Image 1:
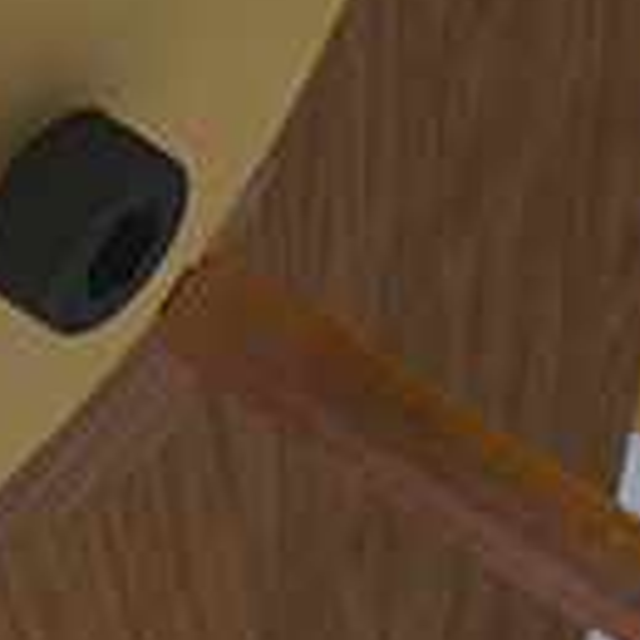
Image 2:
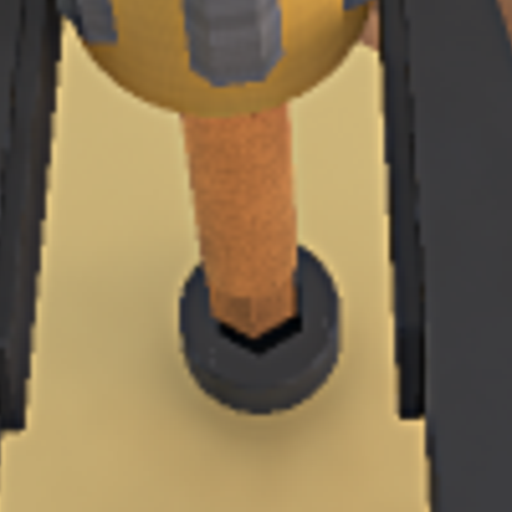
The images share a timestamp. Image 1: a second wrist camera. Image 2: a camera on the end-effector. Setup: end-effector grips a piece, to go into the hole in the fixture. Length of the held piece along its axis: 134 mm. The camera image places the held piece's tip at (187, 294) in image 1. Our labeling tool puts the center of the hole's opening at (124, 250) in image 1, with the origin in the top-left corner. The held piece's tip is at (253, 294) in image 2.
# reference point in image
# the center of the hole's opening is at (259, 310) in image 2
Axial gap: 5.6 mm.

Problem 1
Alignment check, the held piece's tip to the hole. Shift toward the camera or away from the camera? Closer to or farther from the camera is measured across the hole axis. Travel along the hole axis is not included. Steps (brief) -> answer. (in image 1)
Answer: Image 1: tip at (187, 294), hole at (124, 250)
Image 2: tip at (253, 294), hole at (259, 310)
Let g be the gap along the axis, d the offset away from image 1's camera, and s the offset downward in image 1
s ≈ 0.2 mm
In image 1 it looks 4.9 mm out along the axis: 0.93 g + 0.36 d = 4.9
In image 2 it looks -0.3 mm across the axis (right is positive): 0.67 d + 0.75 s = -0.3
Solving: g = 5.5 mm, d = -0.7 mm
Final answer: away
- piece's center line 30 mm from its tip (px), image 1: (551, 531)
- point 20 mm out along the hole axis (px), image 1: (366, 407)
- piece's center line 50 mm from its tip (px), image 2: (227, 37)
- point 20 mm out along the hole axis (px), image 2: (250, 223)
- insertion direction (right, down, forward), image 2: [0.01, 0.55, 0.84]
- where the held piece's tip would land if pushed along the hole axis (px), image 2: (256, 317)
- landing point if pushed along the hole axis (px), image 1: (119, 250)
